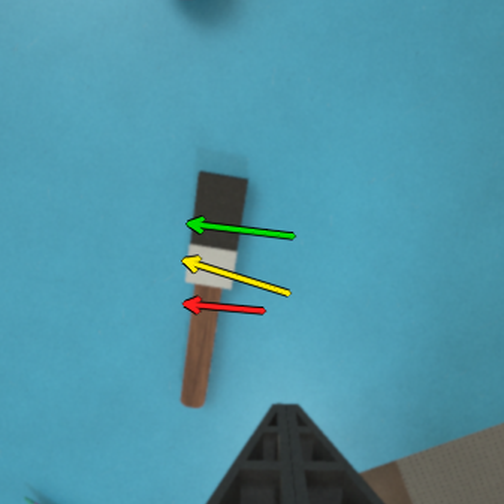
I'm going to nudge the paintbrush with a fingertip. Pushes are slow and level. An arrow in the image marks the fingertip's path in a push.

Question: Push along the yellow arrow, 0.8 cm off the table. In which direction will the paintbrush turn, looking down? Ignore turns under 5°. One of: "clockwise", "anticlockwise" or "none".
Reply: anticlockwise

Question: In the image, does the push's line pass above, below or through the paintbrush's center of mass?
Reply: Above it

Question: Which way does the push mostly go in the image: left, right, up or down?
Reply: left

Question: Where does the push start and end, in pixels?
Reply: From (287, 293) to (185, 260)
